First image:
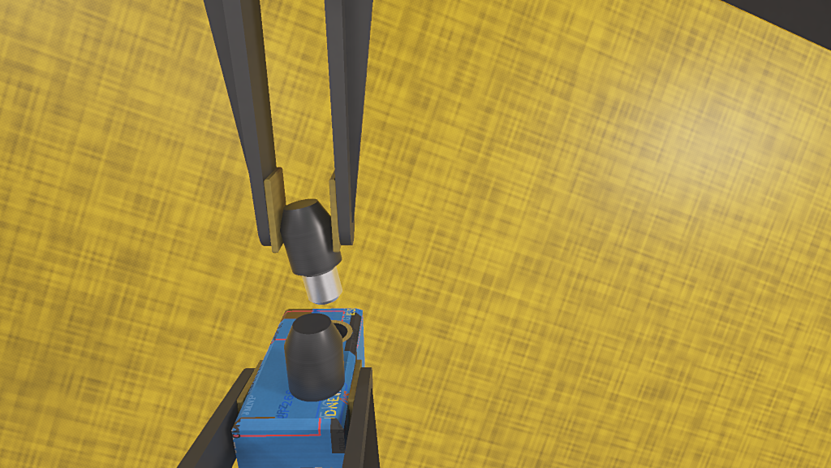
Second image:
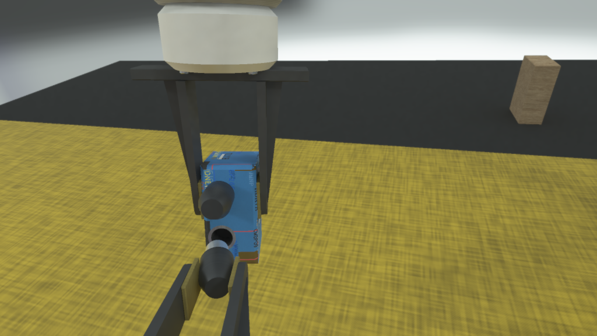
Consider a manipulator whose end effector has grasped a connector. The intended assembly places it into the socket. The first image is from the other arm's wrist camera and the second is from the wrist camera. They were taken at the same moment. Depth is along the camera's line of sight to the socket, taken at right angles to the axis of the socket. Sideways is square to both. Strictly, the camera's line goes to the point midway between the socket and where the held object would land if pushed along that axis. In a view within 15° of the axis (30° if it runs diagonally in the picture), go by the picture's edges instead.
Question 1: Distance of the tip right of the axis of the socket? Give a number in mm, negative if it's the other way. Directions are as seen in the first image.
-0.3
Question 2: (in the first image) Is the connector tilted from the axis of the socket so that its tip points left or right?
right
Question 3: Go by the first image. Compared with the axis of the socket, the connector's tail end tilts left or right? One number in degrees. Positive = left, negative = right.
10.1
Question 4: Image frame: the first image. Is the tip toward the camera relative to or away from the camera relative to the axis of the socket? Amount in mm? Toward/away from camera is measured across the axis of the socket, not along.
1.7 mm toward
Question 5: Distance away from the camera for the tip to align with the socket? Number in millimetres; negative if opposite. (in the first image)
1.7
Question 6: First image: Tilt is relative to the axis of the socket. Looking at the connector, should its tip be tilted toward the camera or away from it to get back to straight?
away
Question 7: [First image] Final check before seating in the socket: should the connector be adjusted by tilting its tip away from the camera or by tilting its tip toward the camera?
It should be adjusted by tilting its tip 4.0° away from the camera.
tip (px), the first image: (326, 298)
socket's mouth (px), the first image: (330, 332)
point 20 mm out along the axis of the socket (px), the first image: (326, 286)
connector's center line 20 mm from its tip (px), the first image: (312, 248)
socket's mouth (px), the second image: (221, 238)
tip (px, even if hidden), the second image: (217, 248)
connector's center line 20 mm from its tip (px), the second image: (217, 268)
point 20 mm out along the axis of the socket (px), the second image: (215, 254)
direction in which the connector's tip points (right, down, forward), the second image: [-0.23, -0.29, 0.93]
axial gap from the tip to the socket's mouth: 15.8 mm
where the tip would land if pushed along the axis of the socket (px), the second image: (221, 235)
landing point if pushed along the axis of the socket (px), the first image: (329, 335)
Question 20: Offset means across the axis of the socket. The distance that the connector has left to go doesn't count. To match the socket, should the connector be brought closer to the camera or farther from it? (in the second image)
Farther
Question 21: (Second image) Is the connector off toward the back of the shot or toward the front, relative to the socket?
Toward the front
